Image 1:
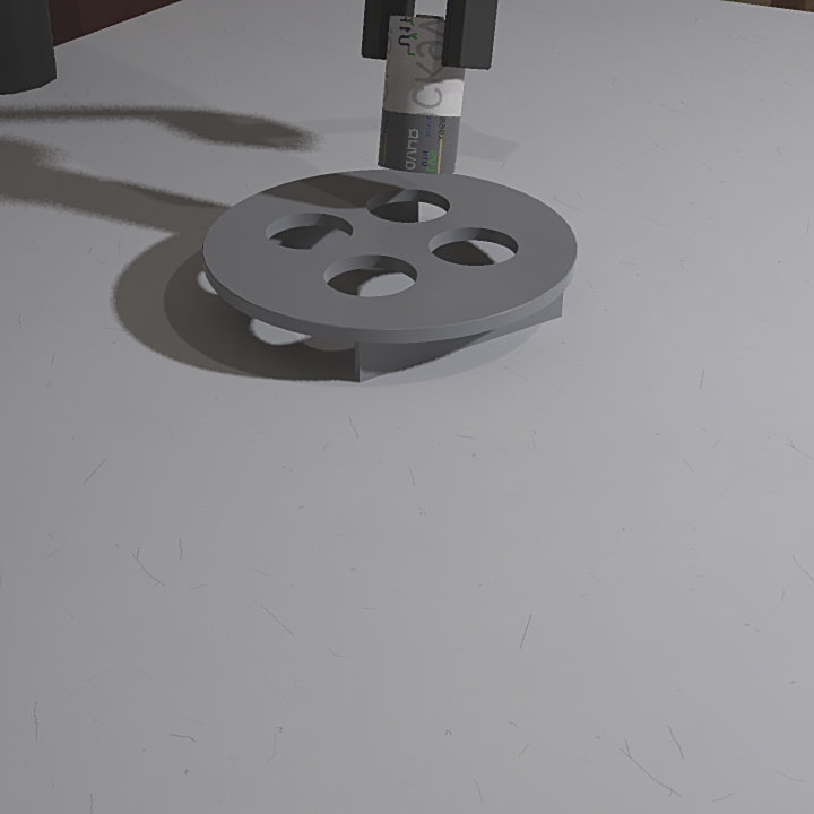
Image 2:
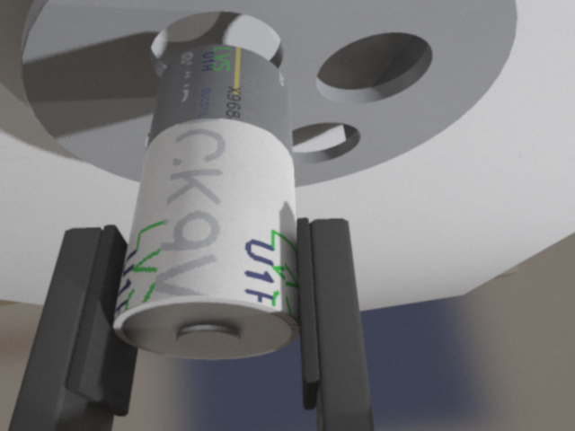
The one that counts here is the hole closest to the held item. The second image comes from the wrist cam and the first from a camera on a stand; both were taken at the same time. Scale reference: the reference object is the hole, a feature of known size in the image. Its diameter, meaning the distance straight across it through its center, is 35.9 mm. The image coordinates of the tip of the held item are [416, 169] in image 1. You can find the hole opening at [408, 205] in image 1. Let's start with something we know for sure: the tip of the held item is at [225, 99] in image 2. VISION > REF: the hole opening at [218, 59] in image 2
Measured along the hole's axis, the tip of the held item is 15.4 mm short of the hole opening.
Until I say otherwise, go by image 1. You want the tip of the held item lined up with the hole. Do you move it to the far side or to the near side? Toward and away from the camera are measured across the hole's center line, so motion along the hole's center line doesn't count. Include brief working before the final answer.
Image 1: tip at [416, 169], hole at [408, 205]
Image 2: tip at [225, 99], hole at [218, 59]
Let g be the gap along the axis, d the offset away from image 1's camera, and s the offset to the right in image 1
s ≈ 3.4 mm
In image 1 it looks 15.2 mm out along the axis: 0.92 g + 0.4 d = 15.2
In image 2 it looks 9.6 mm out along the axis: 0.8 g - 0.44 d - 0.41 s = 9.6
Solving: g = 15.3 mm, d = 2.8 mm
=> near side

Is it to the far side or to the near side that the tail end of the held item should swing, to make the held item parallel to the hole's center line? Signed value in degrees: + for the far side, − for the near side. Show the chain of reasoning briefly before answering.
If it were straight, the held item would be seen about 68° from end-on
It's seen about 84° from end-on
Its tail end leans 84 - 68 = 16° to the far side, so its tip points to the near side
=> -16

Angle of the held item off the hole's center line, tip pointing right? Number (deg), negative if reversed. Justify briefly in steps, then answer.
Tip at [416, 169]
50 mm back along its center line: [427, 46]
If it were straight, that would be at [417, 51]
The difference has a component of 10.6 px right
At about 2.46 px/mm, that's 10.6 / 2.46 = 4.3 mm
Its tail end leans asin(4.3 / 50) = 5° that way, so its tip points left
=> -5
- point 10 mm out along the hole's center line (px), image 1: [408, 183]
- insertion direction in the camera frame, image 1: [0.00, 0.84, 0.54]
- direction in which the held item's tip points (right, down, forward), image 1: [-0.09, 0.96, 0.28]
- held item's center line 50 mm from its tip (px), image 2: [212, 278]
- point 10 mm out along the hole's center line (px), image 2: [222, 90]
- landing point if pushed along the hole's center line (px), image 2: [219, 48]
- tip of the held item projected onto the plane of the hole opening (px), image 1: [416, 202]

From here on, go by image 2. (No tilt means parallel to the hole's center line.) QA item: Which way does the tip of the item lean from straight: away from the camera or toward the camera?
The tip leans 15° away from the camera.

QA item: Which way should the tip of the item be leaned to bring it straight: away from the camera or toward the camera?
The tip should be leaned 15° toward the camera.

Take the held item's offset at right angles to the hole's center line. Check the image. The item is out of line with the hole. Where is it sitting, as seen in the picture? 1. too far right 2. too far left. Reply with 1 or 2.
1

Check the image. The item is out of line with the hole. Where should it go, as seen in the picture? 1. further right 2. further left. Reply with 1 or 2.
2
